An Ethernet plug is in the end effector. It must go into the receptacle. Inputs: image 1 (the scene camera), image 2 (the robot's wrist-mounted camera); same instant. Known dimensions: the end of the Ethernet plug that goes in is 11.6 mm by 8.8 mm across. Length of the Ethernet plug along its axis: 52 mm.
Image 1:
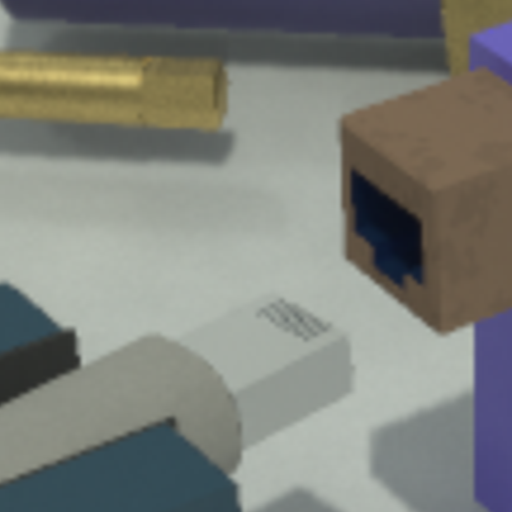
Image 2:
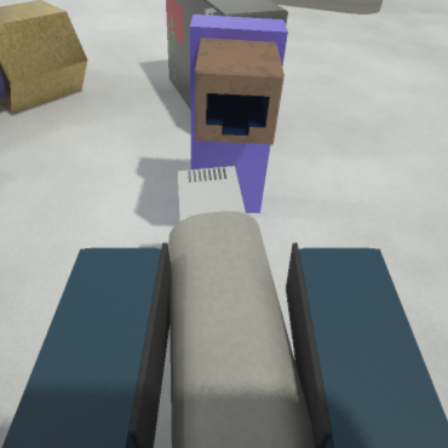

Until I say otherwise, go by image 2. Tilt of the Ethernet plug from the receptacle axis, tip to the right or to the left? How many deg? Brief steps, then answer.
Tip at [206, 179]
30 mm back along its center line: [225, 314]
If it were straight, that would be at [196, 315]
The difference has a component of 28.7 px to the right
At about 6.84 px/mm, that's 28.7 / 6.84 = 4.2 mm
Its back end leans asin(4.2 / 30) = 8° that way, so its tip points to the left
Answer: left, 8°
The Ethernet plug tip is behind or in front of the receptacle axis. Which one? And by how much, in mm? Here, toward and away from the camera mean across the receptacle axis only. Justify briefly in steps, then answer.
Image 2: tip at [206, 179], receptacle at [237, 111]
Image 1: tip at [314, 340], receptacle at [386, 226]
Let g be the gap along the axis, d the offset away from image 2's camera, and s the offset to the right in image 2
s ≈ -5.7 mm
In image 2 it looks 14.1 mm out along the axis: 0.51 g + 0.86 d + 0.06 s = 14.1
In image 1 it looks 10.4 mm out along the axis: 0.89 g + 0.26 d - 0.37 s = 10.4
Solving: g = 5.3 mm, d = 13.6 mm
Answer: behind, 13.6 mm
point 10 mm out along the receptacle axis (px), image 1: [296, 259]
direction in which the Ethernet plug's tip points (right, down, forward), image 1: [0.75, -0.32, 0.57]
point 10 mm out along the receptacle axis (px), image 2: [237, 139]
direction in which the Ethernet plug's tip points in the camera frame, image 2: [-0.14, -0.61, 0.78]
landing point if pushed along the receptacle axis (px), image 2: [208, 164]
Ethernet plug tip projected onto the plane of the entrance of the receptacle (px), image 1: [359, 322]
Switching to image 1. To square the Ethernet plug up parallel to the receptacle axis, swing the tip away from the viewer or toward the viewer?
toward
